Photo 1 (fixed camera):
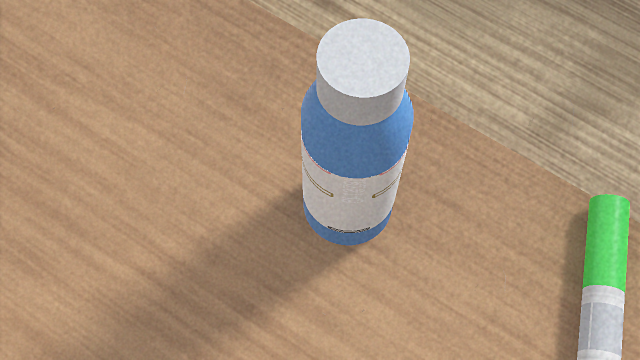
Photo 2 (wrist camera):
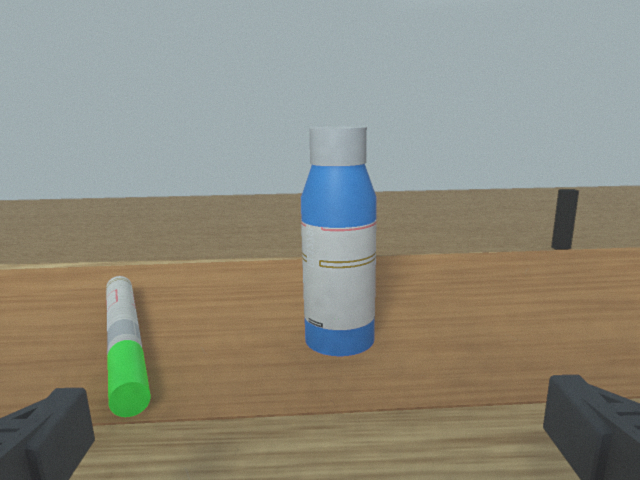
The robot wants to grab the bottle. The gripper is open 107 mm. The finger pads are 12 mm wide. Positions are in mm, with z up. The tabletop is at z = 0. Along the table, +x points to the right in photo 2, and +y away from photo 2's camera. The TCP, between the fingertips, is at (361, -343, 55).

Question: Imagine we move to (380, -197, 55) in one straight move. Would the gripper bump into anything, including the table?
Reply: No.

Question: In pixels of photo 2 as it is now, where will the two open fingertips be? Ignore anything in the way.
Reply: (256, 240) and (452, 235)

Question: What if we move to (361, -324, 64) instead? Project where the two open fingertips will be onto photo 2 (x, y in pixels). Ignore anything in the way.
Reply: (119, 339) and (516, 329)
